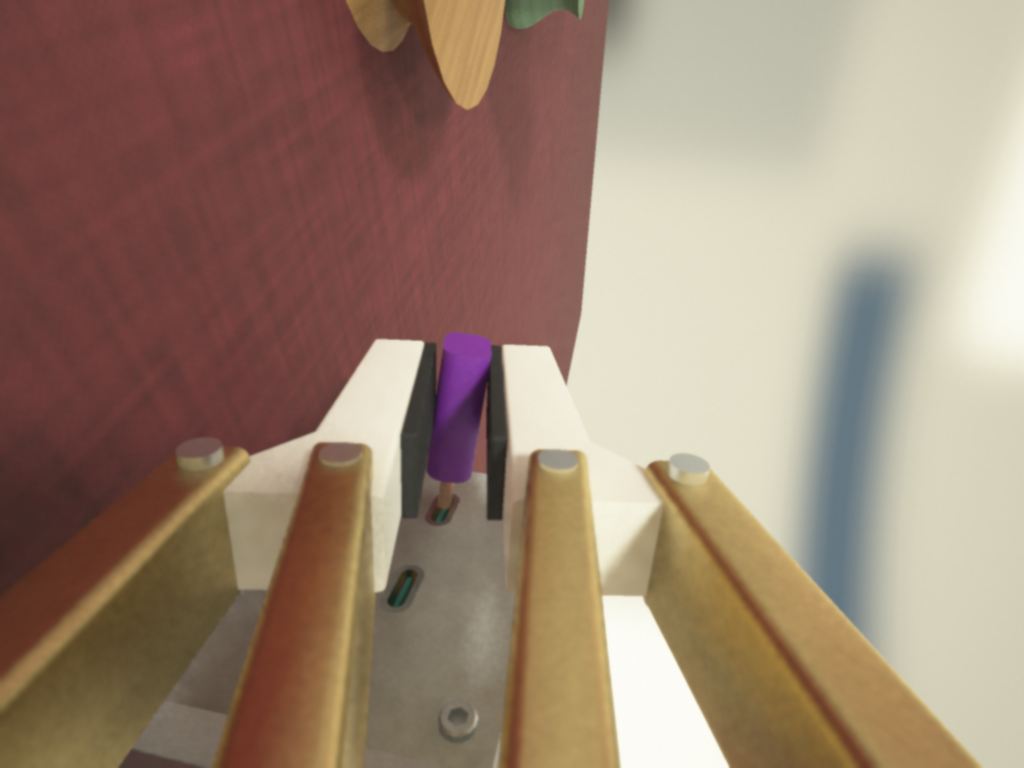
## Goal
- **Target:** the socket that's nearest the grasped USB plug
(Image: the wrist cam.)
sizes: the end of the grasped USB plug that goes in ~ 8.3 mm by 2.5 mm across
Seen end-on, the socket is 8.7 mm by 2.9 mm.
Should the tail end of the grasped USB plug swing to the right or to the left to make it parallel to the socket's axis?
Left
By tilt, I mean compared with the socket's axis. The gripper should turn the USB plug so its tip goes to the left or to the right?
So the tip goes to the right.
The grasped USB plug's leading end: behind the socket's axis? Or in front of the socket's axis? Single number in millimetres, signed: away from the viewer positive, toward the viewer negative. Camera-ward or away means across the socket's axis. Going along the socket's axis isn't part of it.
1.3
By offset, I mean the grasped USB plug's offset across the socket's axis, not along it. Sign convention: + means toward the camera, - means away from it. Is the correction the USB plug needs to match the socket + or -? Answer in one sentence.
The correction is +.
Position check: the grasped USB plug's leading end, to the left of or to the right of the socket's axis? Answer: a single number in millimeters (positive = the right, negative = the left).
0.4
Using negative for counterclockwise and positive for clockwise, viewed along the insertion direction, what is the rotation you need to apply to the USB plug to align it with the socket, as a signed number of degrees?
+13°
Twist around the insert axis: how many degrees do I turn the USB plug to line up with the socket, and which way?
13°, clockwise
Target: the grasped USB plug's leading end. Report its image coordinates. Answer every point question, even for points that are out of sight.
(444, 497)
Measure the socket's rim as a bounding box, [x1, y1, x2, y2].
[430, 495, 454, 522]
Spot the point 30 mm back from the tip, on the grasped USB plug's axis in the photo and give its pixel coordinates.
(466, 353)
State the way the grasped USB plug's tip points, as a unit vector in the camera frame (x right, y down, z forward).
[-0.17, 0.91, 0.38]
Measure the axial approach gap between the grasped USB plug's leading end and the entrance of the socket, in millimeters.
1.7 mm
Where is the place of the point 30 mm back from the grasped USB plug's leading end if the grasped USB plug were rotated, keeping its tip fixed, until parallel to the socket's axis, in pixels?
(446, 353)
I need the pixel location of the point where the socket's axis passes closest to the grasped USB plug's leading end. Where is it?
(442, 501)
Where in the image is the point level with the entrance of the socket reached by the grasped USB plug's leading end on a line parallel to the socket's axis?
(444, 504)
